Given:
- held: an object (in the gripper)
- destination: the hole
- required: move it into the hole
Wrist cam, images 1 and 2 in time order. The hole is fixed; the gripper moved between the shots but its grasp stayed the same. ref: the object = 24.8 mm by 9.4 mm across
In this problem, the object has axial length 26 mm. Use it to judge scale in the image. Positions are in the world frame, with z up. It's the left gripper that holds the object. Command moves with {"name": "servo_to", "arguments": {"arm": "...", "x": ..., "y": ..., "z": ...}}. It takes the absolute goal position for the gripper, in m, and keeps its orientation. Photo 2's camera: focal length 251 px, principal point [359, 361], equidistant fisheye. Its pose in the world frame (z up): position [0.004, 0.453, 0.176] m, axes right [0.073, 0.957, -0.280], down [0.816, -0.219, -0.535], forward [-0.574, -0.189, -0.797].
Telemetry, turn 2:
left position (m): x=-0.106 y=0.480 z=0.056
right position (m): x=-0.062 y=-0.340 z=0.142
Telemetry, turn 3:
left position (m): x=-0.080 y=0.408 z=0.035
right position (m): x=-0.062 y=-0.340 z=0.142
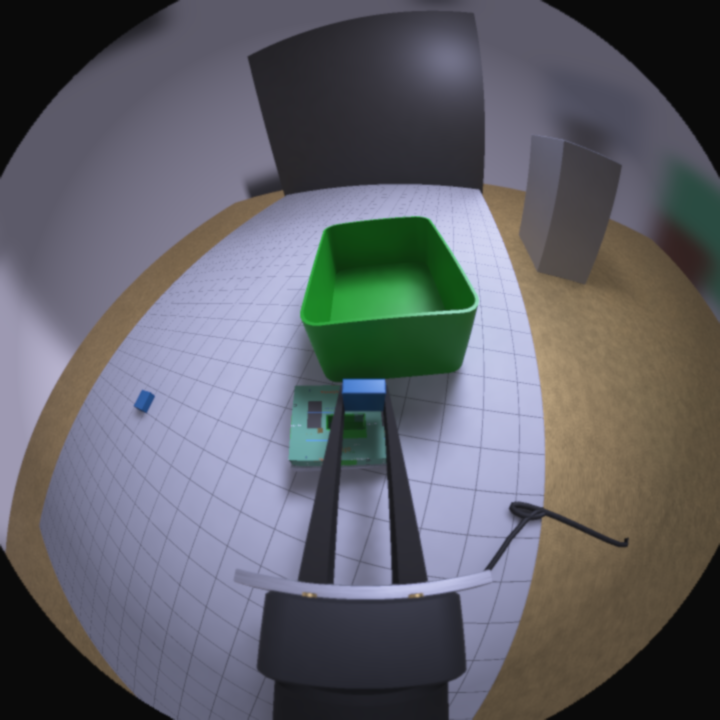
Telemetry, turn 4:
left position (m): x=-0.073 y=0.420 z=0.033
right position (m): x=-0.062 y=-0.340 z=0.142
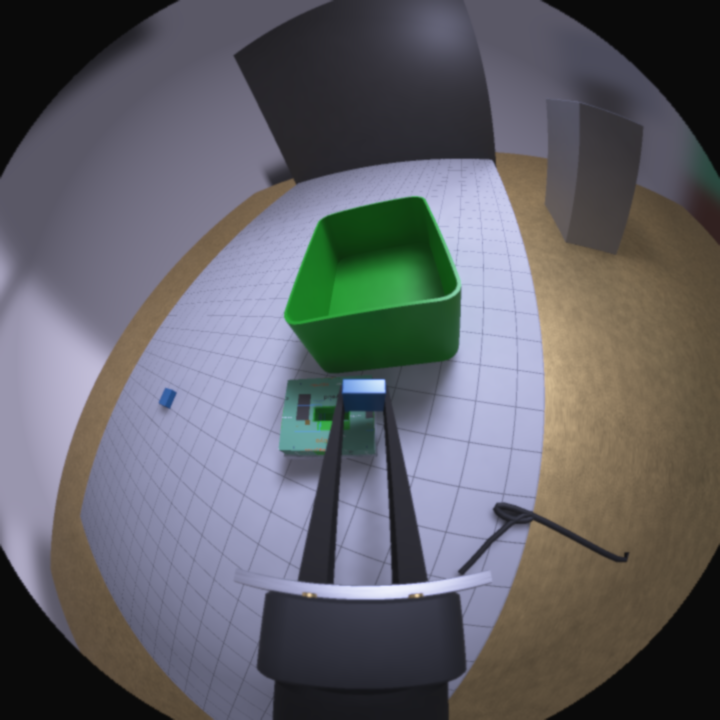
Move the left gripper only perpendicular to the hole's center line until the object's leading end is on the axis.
{"name": "servo_to", "arguments": {"arm": "left", "x": -0.075, "y": 0.395, "z": 0.037}}
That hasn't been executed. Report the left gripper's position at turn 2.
x=-0.106 y=0.480 z=0.056
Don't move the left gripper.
{"name": "servo_to", "arguments": {"arm": "left", "x": -0.073, "y": 0.420, "z": 0.033}}
